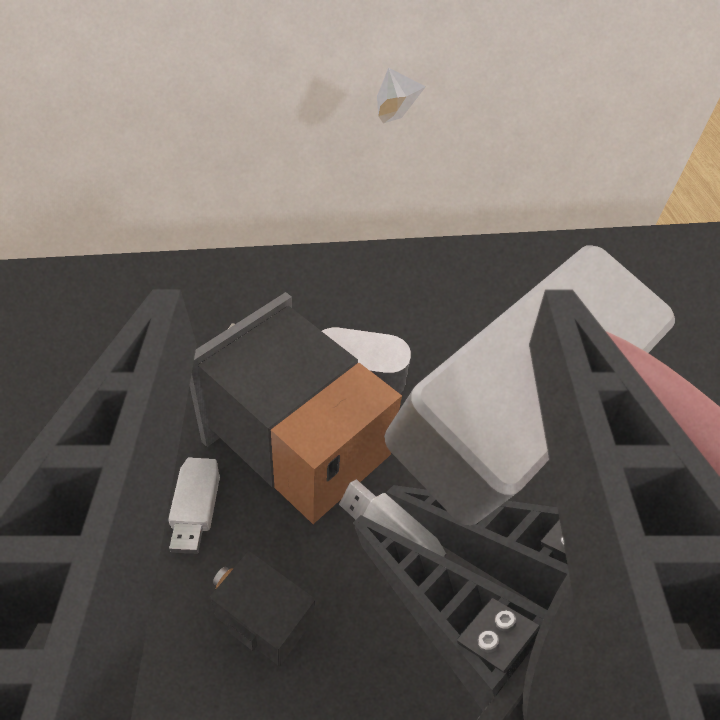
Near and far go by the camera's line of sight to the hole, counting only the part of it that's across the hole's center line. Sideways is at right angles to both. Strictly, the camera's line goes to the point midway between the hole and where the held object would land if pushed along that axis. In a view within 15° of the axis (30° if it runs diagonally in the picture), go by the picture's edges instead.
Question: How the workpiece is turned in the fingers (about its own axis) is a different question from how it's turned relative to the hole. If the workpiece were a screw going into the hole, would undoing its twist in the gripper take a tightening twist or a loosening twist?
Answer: It would take a loosening twist of 28 degrees.
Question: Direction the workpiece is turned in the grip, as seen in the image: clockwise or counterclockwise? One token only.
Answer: clockwise
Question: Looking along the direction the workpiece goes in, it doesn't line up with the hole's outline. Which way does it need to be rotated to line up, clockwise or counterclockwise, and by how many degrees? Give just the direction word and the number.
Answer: counterclockwise 28
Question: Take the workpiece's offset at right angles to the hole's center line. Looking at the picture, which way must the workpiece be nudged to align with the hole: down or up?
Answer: Up
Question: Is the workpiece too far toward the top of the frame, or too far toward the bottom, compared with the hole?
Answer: Too far toward the bottom
